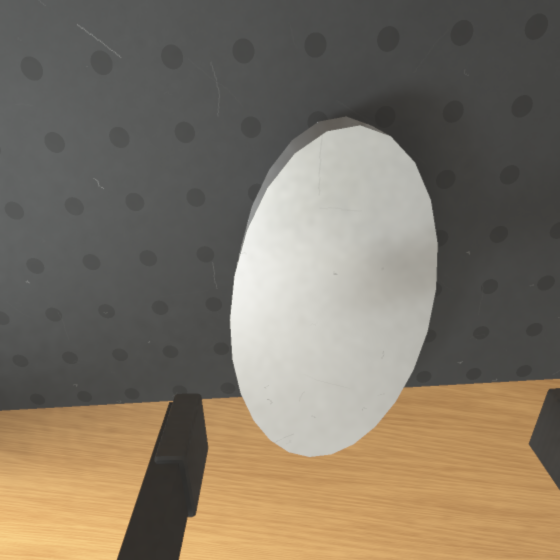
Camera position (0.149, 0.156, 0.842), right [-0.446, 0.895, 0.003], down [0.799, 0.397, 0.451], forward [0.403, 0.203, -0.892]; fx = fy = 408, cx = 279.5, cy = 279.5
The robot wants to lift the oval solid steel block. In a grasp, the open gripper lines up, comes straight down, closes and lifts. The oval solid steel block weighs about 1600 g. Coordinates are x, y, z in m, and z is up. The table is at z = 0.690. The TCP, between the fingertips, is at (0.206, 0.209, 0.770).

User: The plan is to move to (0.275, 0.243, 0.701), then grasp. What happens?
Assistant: It slips out as the fingers close.

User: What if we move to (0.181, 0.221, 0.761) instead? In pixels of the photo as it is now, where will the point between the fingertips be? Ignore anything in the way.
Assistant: (459, 339)
